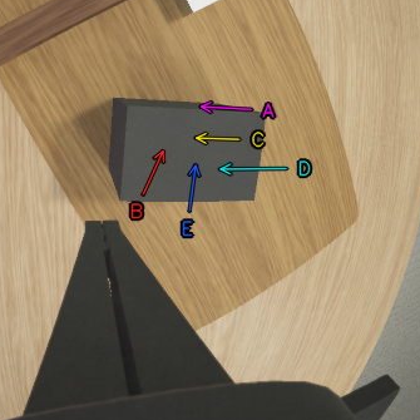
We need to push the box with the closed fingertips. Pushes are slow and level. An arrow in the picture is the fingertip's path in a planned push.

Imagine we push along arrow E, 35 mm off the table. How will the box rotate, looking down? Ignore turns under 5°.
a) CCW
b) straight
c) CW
a
